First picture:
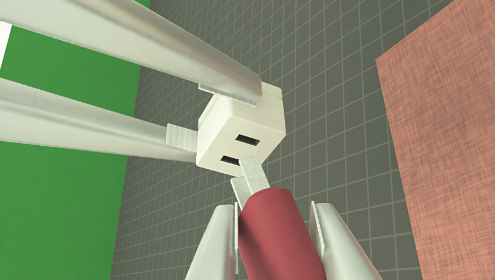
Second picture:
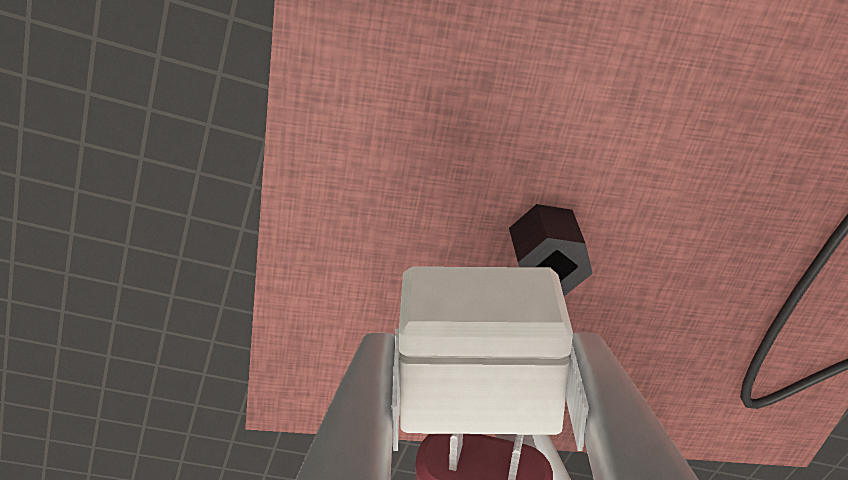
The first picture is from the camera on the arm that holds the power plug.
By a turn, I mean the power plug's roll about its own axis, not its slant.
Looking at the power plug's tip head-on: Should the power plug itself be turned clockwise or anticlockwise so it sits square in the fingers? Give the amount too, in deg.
clockwise, 14 deg

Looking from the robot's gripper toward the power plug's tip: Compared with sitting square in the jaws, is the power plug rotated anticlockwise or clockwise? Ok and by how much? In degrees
clockwise, 14 deg
